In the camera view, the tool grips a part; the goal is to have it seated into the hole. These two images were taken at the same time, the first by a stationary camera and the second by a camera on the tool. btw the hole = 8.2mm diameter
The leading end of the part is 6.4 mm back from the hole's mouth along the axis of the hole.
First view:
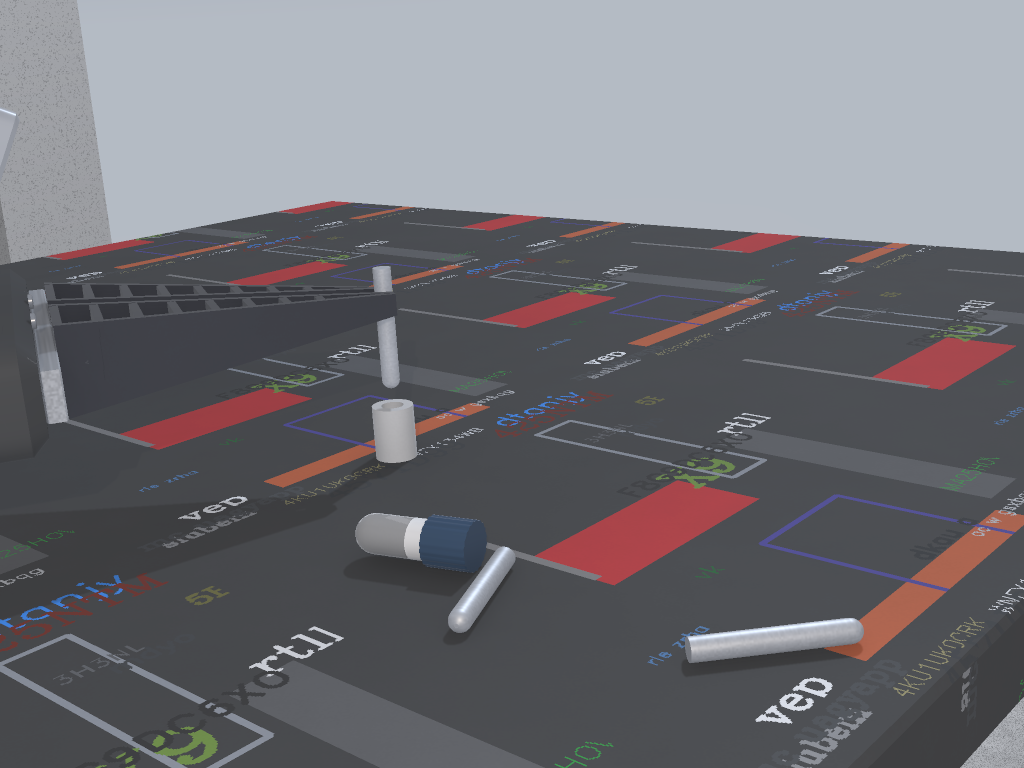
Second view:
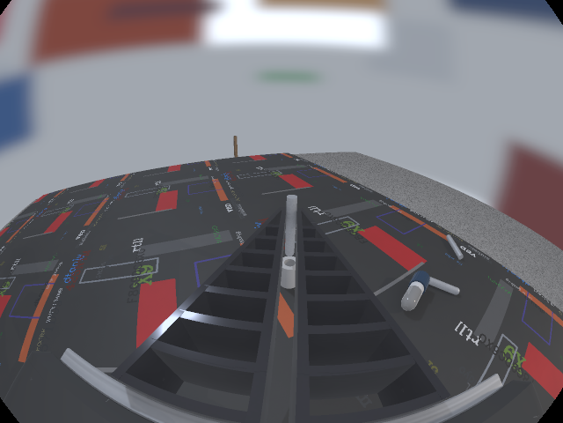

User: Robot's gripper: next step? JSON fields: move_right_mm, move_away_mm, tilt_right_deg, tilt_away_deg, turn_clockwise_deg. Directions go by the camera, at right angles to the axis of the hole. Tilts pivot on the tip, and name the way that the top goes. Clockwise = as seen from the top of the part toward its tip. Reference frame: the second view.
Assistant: {"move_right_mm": 0.6, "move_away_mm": -0.4, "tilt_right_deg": 0, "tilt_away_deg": 0, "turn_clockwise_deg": 0}
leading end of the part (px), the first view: (391, 387)
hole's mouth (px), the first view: (392, 405)
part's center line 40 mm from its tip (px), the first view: (382, 280)
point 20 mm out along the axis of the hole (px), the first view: (387, 352)
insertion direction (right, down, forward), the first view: [0.06, 0.96, 0.28]
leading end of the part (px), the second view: (289, 255)
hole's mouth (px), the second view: (289, 262)
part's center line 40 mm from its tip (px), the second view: (291, 203)
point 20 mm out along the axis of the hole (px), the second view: (291, 239)
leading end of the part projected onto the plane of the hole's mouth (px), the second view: (289, 262)
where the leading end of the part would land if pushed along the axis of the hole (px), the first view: (393, 404)
